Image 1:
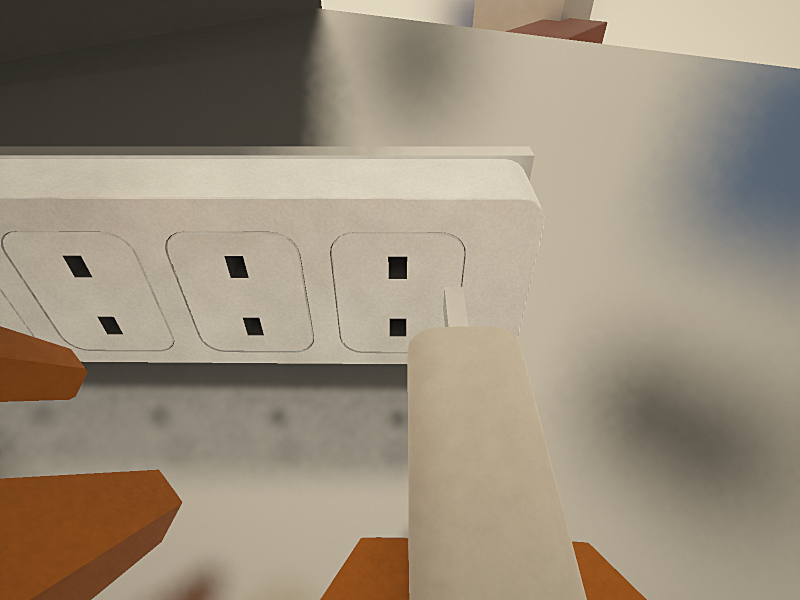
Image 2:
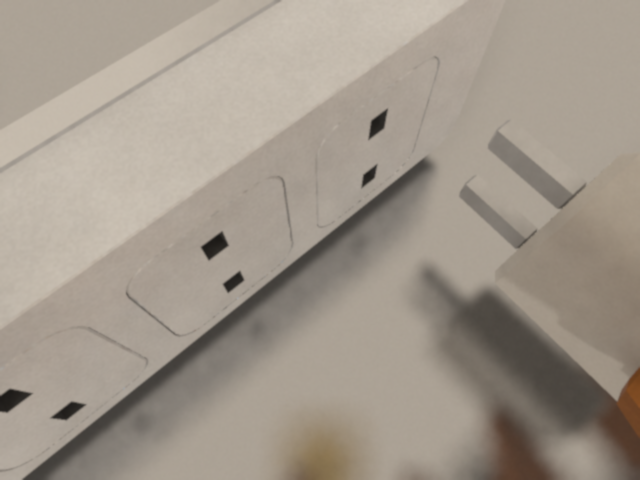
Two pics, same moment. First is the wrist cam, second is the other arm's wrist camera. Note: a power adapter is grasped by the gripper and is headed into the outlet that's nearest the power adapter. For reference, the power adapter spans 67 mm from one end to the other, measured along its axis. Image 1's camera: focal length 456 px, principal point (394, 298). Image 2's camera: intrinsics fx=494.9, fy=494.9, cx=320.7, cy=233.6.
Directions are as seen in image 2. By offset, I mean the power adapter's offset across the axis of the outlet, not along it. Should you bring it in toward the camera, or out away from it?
In toward the camera
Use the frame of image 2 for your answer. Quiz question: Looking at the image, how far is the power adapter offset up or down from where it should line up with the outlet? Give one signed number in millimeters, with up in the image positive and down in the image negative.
+14 mm
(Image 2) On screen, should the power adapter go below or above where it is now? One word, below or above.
below
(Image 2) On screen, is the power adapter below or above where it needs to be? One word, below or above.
above
